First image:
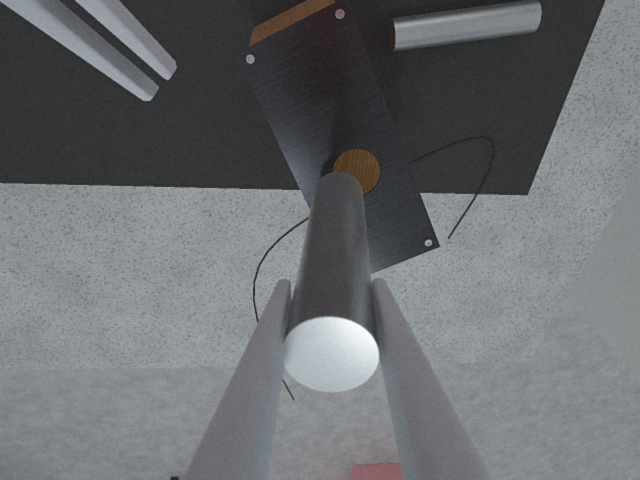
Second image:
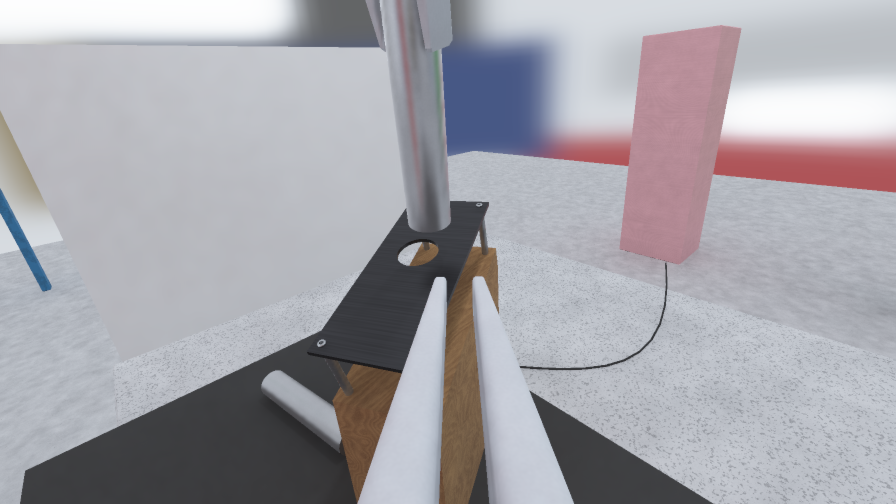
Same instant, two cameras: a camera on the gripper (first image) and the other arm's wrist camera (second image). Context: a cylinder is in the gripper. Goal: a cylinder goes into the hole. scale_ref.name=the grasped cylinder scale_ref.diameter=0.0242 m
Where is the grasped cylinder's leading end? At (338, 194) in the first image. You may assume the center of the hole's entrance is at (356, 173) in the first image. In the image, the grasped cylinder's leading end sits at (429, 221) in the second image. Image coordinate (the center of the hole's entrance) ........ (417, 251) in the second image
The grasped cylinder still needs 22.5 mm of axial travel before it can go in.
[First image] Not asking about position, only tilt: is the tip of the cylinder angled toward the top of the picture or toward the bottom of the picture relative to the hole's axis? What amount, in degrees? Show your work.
Tip at (338, 194)
50 mm back along its center line: (336, 240)
If it were straight, that would be at (341, 227)
The difference has a component of 13.4 px toward the bottom of the picture
At about 2.46 px/mm, that's 13.4 / 2.46 = 5.4 mm
Its rear end leans asin(5.4 / 50) = 6° that way, so its tip points toward the top of the picture
Answer: 6° up
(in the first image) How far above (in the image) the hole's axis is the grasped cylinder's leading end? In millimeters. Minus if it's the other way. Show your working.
Tip at (338, 194), hole at (356, 173)
Gap along the axis ≈ 22.5 mm
Pushed straight in, it lands at (337, 184)
Its miss has a component of 11.4 px toward the bottom of the picture
Scale that way ≈ 1.83 px/mm
Offset = 11.4 / 1.83 = 6.2 mm
Answer: -6.2
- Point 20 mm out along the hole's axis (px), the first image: (358, 181)
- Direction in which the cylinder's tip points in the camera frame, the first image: [0.06, -0.44, 0.89]
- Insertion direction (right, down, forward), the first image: [0.01, -0.35, 0.94]
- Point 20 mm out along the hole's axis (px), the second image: (410, 225)
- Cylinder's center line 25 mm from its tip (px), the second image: (425, 180)
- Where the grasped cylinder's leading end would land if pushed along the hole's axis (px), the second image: (436, 251)
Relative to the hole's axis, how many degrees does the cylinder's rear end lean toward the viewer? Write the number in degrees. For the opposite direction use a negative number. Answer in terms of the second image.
-2
